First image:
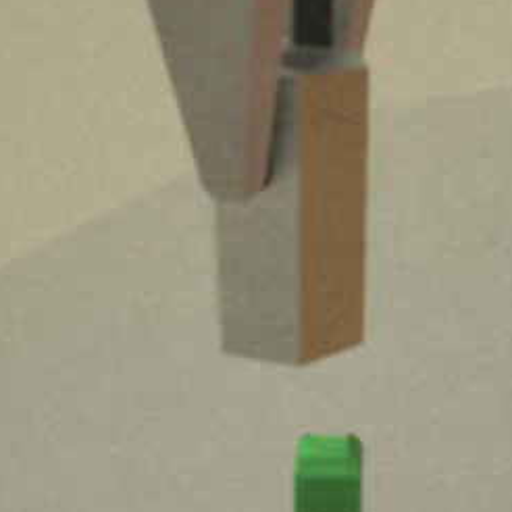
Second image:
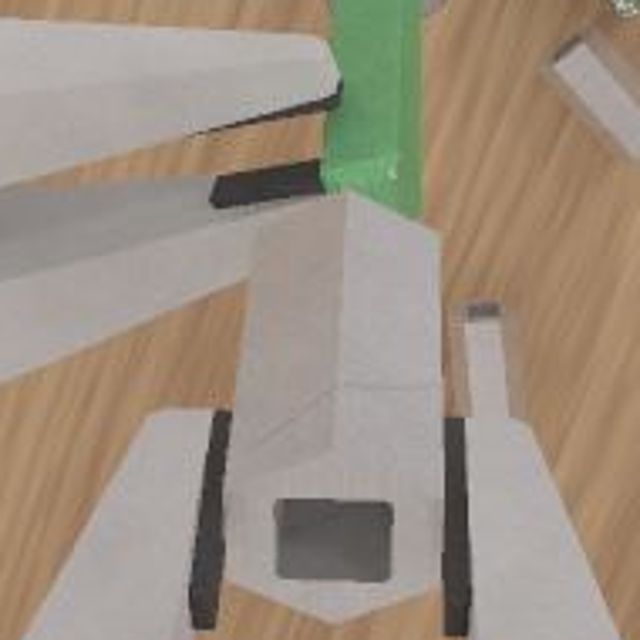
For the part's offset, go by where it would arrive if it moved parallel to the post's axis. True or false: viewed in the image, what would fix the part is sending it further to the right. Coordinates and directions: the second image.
True
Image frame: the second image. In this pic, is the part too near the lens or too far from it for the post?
Too near
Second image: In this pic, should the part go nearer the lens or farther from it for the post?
Farther
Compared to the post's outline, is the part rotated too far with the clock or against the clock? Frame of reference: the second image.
with
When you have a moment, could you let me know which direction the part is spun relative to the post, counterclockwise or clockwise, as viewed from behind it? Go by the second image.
Clockwise
